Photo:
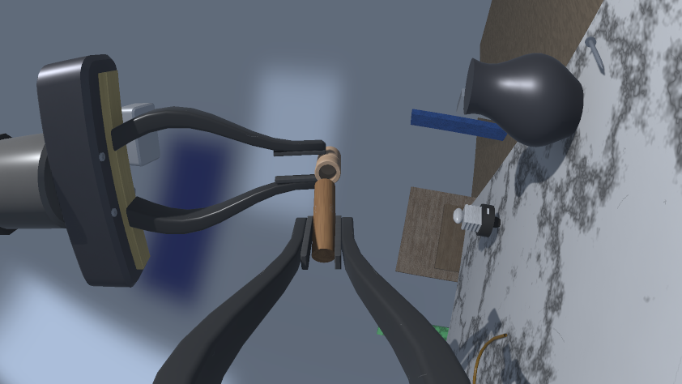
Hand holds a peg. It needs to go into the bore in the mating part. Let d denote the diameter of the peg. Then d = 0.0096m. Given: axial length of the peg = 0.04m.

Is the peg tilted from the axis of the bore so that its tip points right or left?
left
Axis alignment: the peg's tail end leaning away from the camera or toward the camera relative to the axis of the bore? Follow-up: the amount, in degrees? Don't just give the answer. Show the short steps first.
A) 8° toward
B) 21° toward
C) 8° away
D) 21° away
If it were straight, the peg would be seen about 22° from end-on
It's seen about 43° from end-on
Its tail end leans 43 - 22 = 21° away from the camera, so its tip points toward the camera
Final answer: D
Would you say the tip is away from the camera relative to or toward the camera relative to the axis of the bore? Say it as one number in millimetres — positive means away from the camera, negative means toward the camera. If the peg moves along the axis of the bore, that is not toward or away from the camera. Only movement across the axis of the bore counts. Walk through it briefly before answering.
Tip at [324, 186], bore at [327, 173]
Gap along the axis ≈ 27.9 mm
Pushed straight in, it lands at [327, 166]
Its miss has a component of 6.2 px toward the camera
Scale that way ≈ 1.74 px/mm
Offset = 6.2 / 1.74 = 3.6 mm
Final answer: -3.6
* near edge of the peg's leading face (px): [326, 178]
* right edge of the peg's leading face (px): [335, 186]
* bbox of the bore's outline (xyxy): [318, 164, 336, 181]
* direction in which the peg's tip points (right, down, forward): [-0.03, -0.68, 0.73]
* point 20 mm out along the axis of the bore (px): [326, 186]
